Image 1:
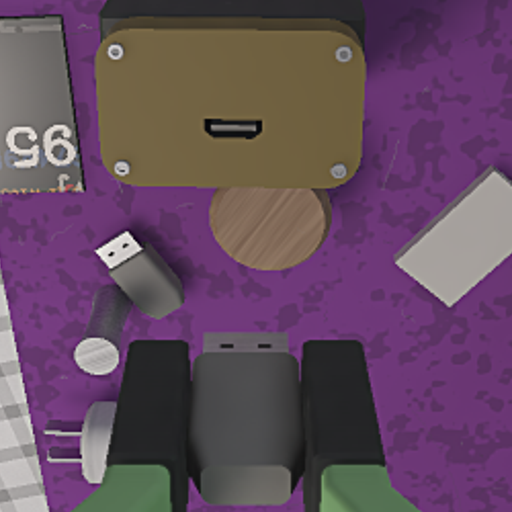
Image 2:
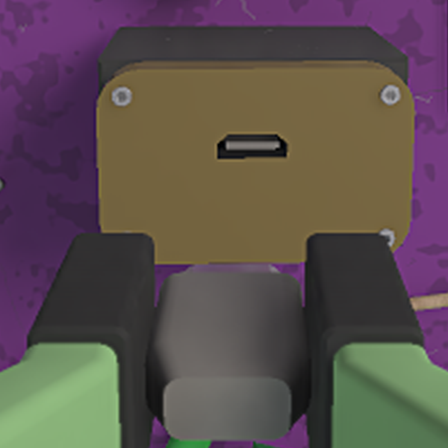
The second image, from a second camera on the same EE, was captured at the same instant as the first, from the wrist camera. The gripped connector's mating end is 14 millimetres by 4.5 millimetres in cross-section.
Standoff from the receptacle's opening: 88.4 mm
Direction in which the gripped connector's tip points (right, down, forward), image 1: [0.00, -0.37, 0.93]
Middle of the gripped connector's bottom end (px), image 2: [231, 279]
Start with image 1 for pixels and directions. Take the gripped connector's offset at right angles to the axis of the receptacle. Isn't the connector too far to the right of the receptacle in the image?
Yes
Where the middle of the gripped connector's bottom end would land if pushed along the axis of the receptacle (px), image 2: [222, 134]
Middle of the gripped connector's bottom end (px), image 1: [245, 343]
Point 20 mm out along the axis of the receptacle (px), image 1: [229, 161]
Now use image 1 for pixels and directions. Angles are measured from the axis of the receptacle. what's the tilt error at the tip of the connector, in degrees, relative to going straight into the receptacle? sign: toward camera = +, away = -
-2°
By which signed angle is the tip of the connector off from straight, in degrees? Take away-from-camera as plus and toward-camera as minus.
+2°
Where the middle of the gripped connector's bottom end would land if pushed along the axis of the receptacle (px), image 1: [258, 138]
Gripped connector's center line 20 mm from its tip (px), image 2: [229, 345]
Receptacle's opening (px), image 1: [233, 129]
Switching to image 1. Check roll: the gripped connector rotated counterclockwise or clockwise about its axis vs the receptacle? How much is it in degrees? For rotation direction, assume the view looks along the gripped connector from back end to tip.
0°
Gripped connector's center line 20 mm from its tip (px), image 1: [245, 418]
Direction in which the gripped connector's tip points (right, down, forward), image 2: [0.00, -0.28, 0.96]
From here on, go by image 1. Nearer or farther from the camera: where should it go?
nearer
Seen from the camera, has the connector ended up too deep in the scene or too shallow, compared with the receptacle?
Too deep
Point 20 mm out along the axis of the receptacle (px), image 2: [256, 169]
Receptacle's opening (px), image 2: [252, 146]
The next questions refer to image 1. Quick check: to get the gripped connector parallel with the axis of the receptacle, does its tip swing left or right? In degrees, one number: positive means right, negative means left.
2
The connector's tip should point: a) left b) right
b
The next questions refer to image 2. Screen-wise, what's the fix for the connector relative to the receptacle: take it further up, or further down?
Take it further down on the screen.
